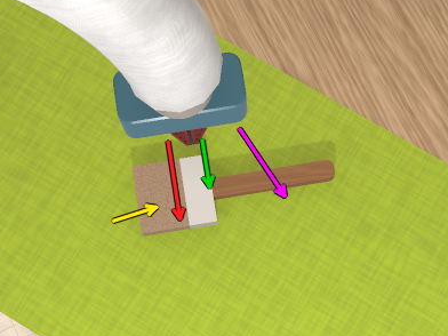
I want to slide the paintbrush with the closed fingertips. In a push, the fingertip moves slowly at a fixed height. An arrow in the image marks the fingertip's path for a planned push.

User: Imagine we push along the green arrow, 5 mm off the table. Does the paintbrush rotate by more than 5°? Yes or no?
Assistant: No
